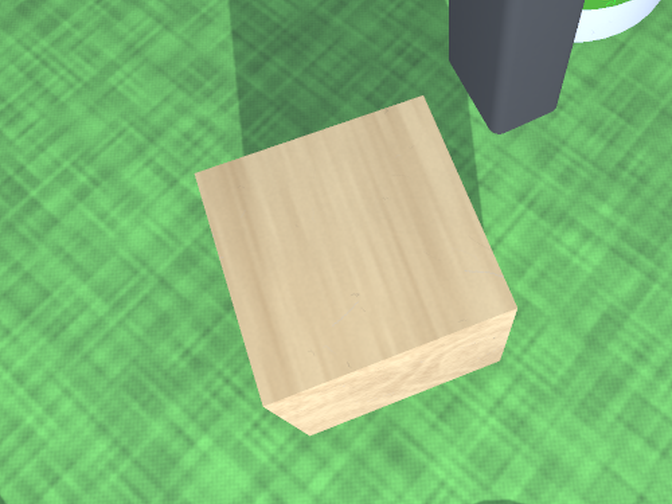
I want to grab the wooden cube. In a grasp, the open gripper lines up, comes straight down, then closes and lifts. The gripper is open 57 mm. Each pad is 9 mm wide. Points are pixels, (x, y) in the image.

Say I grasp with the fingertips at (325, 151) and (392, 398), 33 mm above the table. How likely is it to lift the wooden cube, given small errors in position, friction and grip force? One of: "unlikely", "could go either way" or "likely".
likely
